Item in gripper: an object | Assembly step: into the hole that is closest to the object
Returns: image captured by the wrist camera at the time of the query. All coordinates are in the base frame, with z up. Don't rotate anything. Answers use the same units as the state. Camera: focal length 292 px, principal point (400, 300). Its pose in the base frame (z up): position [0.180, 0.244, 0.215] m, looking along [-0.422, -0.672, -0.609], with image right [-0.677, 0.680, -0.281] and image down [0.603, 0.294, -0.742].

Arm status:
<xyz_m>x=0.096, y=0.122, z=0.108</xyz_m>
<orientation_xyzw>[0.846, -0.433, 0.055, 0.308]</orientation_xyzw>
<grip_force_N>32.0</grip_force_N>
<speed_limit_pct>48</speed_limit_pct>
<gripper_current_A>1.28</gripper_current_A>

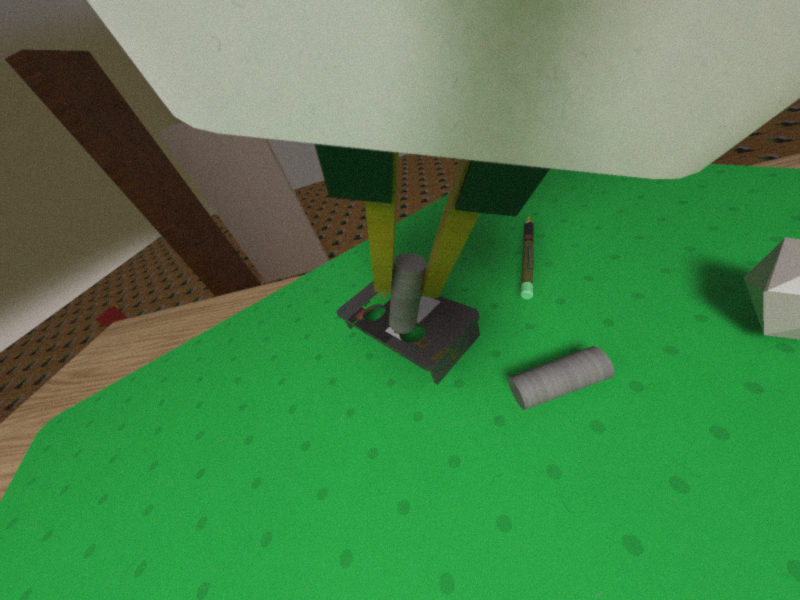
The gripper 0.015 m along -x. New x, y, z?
x=0.081, y=0.122, z=0.108
